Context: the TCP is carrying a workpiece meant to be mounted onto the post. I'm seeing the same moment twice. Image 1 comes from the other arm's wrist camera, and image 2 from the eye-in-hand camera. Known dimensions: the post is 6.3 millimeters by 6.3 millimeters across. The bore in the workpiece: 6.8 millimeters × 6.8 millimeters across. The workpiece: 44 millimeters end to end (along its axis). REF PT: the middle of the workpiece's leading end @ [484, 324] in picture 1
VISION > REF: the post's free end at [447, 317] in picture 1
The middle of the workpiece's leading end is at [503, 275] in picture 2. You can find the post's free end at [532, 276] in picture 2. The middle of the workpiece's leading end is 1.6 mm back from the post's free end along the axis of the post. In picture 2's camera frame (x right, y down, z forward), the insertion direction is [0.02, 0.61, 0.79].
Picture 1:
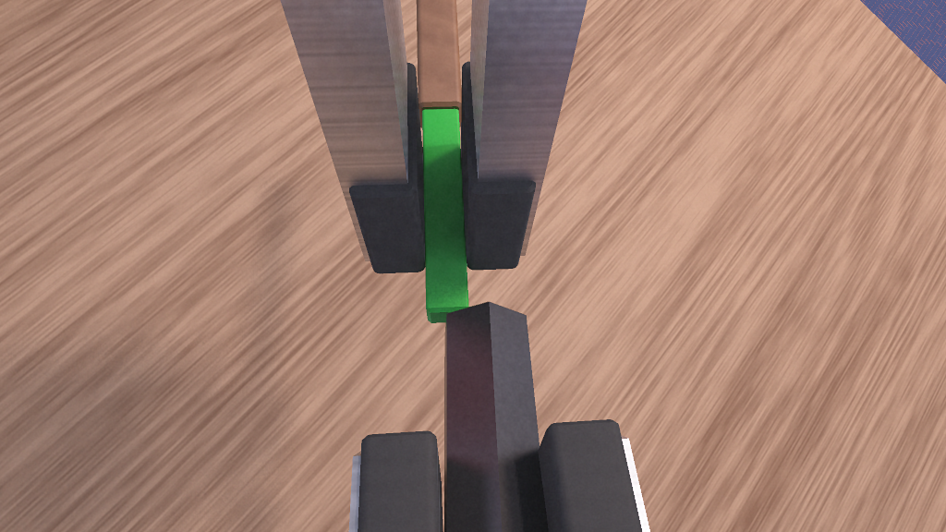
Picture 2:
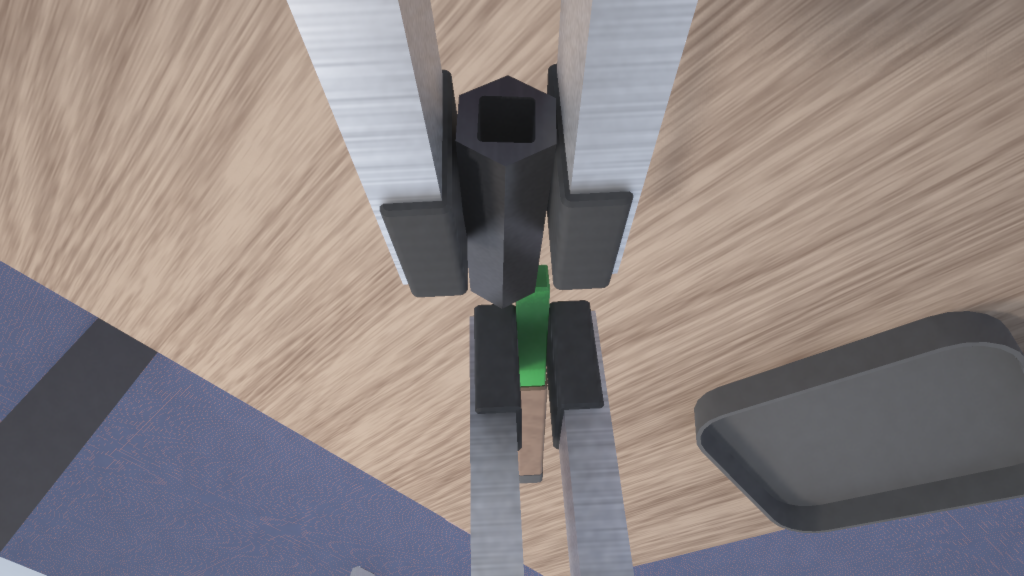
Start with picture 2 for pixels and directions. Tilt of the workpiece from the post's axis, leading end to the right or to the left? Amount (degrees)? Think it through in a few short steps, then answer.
Leading end at [503, 275]
30 mm back along its center line: [505, 184]
If it were straight, that would be at [497, 145]
The difference has a component of 8.1 px to the right
At about 7.09 px/mm, that's 8.1 / 7.09 = 1.1 mm
Its rear end leans asin(1.1 / 30) = 2° that way, so its leading end points to the left
Answer: 2° left
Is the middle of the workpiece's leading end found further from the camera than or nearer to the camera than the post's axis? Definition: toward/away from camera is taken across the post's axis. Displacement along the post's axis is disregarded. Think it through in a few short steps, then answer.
Picture 2: leading end at [503, 275], post at [532, 276]
Picture 1: leading end at [484, 324], post at [447, 317]
Let g be the gap along the axis, d the offset away from picture 2's camera, and s the offset to the right in picture 2
s ≈ -5.4 mm
In picture 2 it looks 0.0 mm out along the axis: 0.62 g + 0.78 d + 0.03 s = 0.0
In picture 1 it looks 1.3 mm out along the axis: 0.95 g + 0.3 d - 0.01 s = 1.3
Solving: g = 1.7 mm, d = -1.1 mm
Answer: nearer
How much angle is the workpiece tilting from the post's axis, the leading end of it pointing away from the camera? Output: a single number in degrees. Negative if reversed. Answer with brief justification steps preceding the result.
Leading end at [503, 275]
30 mm back along its center line: [505, 184]
If it were straight, that would be at [497, 145]
The difference has a component of 34.0 px nearer to the camera
At about 4.73 px/mm, that's 34.0 / 4.73 = 7.2 mm
Its rear end leans asin(7.2 / 30) = 14° that way, so its leading end points further from the camera
Answer: +14
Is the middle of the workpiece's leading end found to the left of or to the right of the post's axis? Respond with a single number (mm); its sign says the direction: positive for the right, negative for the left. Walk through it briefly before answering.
Leading end at [503, 275], post at [532, 276]
Gap along the axis ≈ 1.6 mm
Pushed straight on, it lands at [503, 281]
Its miss has a component of 28.9 px to the left
Scale that way ≈ 5.38 px/mm
Offset = 28.9 / 5.38 = 5.4 mm
Answer: -5.4
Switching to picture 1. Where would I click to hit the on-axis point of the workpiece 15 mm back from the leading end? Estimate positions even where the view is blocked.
[488, 421]
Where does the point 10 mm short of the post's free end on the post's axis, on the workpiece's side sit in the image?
[450, 383]
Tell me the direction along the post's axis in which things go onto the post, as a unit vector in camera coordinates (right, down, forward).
[-0.05, -0.92, 0.39]
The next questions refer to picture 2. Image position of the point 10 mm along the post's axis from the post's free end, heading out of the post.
[532, 240]
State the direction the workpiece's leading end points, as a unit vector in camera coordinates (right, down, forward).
[-0.02, 0.41, 0.91]
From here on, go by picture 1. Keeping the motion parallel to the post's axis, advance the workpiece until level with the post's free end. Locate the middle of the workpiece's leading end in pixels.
[483, 314]
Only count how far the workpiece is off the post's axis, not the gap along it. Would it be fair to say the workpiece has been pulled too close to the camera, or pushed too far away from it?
pulled
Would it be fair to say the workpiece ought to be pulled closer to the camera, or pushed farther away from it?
pushed
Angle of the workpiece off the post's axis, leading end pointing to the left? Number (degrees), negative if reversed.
-1
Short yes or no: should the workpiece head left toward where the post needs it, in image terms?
Yes
